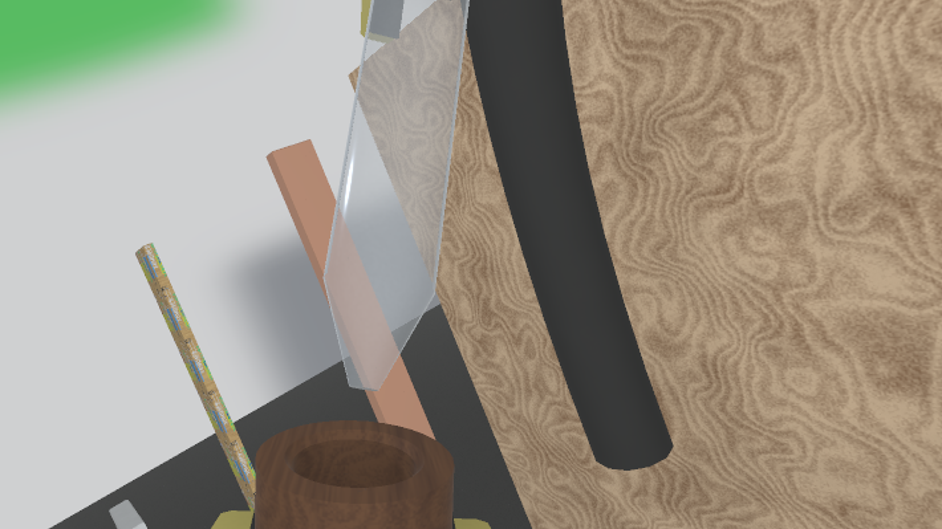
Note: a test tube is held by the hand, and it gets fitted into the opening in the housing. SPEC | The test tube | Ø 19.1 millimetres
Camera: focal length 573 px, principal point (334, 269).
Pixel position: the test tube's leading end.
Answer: (363, 388)
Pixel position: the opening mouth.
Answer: (354, 455)
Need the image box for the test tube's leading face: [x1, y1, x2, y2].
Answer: [349, 385, 378, 391]
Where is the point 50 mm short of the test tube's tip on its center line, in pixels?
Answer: (403, 117)
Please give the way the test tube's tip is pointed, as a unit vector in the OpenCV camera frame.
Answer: [-0.16, 0.95, -0.27]
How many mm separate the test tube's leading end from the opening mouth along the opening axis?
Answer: 13 mm
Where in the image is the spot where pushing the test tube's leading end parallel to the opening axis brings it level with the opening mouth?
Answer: (362, 463)
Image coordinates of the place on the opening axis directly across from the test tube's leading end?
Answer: (355, 382)
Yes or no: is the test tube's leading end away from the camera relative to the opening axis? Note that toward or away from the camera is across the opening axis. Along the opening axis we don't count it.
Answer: No
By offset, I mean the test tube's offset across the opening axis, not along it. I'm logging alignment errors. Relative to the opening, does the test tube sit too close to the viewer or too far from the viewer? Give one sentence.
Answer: It sits too close to the viewer.
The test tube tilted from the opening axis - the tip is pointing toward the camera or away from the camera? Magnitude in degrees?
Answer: Toward, 21°
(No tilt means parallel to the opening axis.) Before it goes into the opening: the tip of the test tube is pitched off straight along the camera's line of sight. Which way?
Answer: Toward the lens
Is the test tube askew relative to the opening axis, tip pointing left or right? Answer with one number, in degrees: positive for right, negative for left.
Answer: -7
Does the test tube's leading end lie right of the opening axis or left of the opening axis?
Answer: Right
